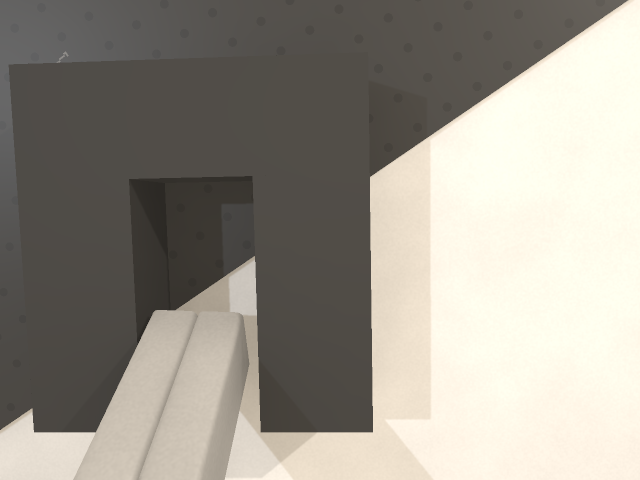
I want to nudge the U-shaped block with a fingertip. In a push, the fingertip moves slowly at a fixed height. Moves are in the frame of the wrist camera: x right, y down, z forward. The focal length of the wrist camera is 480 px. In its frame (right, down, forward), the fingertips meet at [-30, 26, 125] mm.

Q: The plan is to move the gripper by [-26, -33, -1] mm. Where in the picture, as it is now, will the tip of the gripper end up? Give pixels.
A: [100, 211]

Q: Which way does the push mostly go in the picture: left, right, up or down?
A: up

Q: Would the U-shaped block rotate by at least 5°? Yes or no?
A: Yes
